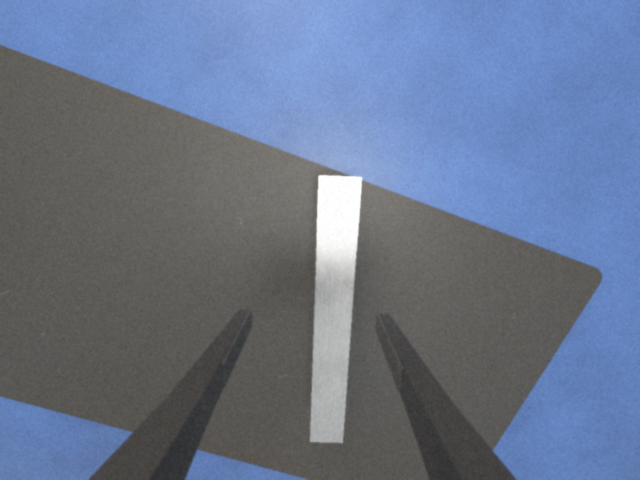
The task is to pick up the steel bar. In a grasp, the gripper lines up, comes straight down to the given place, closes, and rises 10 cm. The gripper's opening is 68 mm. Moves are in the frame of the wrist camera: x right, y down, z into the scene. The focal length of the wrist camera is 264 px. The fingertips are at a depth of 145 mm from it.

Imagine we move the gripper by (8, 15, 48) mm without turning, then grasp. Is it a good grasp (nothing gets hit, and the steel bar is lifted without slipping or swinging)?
Yes
